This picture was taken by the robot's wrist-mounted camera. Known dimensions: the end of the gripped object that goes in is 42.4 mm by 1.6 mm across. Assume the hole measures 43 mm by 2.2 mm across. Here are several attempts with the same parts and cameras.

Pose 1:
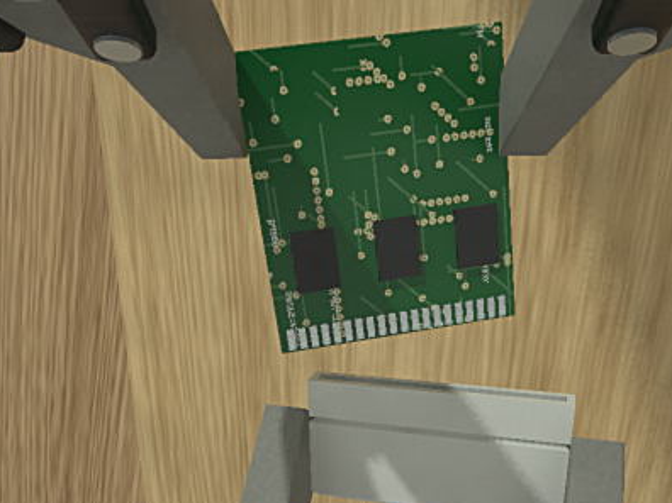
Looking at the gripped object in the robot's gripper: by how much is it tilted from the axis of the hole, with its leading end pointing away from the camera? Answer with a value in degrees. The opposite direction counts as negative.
-1

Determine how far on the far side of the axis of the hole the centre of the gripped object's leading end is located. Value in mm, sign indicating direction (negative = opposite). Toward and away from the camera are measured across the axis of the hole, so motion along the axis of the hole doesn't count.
5.8

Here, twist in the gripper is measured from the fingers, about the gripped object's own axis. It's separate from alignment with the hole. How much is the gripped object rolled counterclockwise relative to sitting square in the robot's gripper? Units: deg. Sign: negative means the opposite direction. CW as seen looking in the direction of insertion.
11

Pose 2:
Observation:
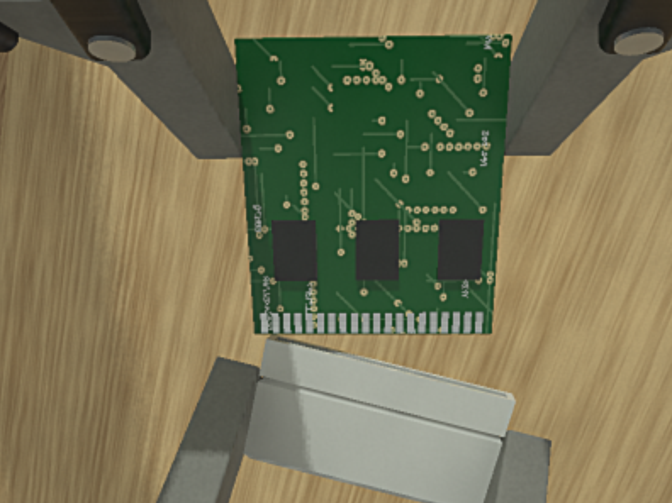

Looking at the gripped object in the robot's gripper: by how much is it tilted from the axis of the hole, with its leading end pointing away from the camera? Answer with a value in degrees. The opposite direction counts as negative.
6

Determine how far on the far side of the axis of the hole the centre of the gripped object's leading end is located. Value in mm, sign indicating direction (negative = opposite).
0.0

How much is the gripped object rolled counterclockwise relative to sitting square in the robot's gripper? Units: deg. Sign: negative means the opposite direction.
0

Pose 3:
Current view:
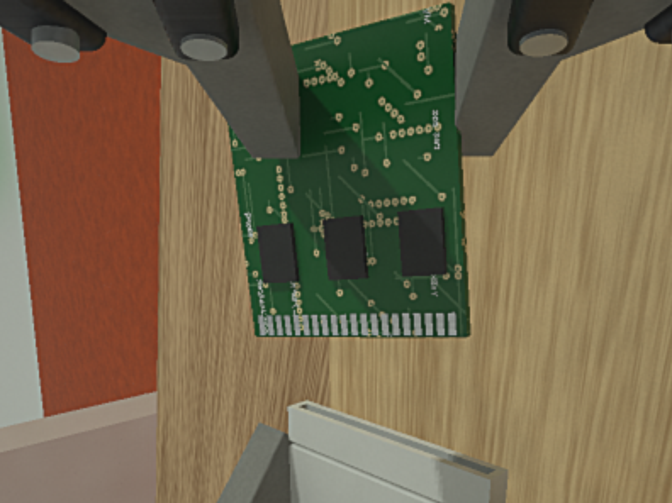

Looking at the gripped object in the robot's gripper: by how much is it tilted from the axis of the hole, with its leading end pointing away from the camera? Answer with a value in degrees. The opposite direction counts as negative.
-5

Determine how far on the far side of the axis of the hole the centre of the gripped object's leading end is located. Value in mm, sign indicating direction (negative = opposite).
5.2

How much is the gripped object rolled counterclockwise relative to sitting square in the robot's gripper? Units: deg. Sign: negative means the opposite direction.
-29

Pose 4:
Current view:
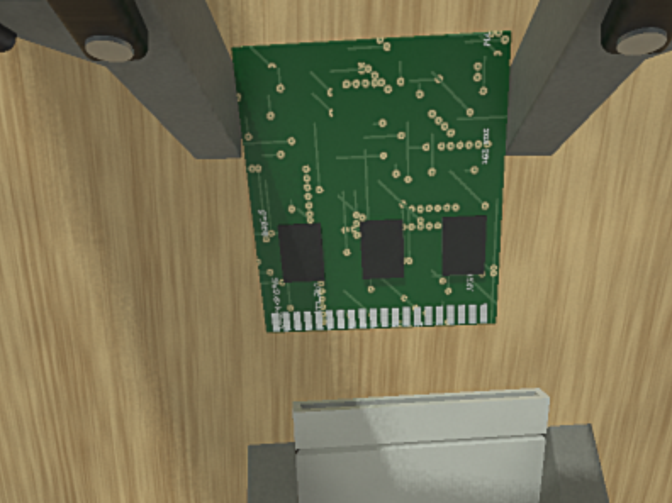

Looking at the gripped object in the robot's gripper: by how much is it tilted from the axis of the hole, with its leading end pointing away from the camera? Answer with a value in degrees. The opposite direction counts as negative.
7

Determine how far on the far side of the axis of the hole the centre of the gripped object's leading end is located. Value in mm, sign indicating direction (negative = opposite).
8.9

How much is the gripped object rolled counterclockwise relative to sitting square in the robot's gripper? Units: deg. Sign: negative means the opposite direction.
0

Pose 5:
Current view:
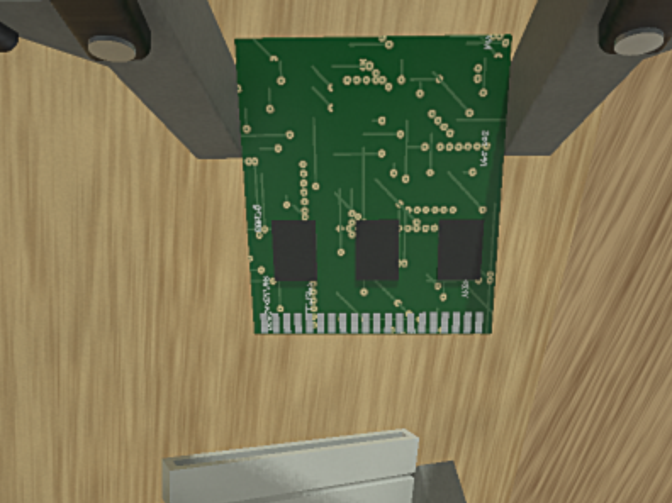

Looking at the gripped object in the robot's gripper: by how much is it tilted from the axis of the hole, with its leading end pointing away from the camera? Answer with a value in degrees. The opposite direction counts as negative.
4

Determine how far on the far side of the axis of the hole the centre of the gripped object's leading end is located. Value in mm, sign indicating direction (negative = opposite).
11.6

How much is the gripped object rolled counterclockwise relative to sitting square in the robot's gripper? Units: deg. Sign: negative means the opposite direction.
0

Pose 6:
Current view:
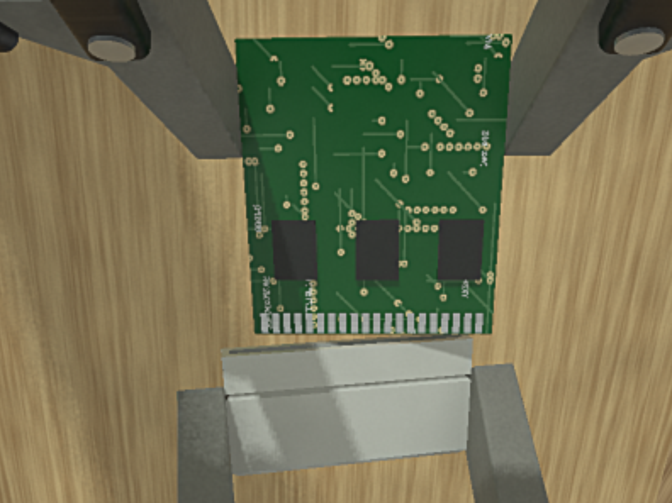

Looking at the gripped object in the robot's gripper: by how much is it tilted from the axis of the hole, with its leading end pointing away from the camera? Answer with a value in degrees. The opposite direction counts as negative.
0

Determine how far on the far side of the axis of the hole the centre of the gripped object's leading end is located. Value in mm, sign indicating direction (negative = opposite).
-0.7

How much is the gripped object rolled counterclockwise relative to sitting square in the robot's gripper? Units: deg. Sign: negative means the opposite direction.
-1
